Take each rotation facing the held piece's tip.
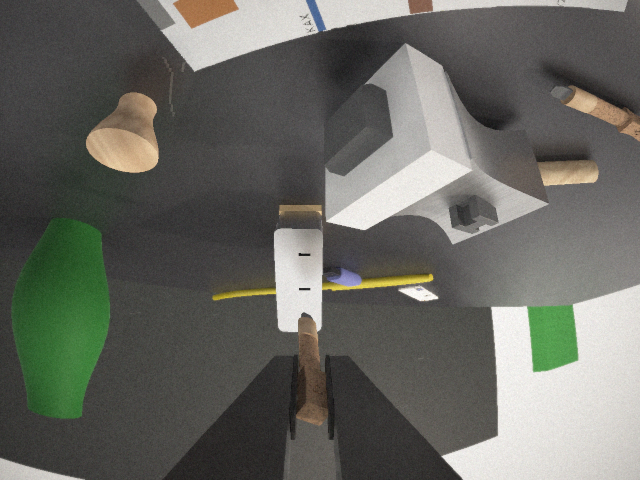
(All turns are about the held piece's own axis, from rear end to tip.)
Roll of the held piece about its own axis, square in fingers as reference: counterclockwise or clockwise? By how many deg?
29° counterclockwise
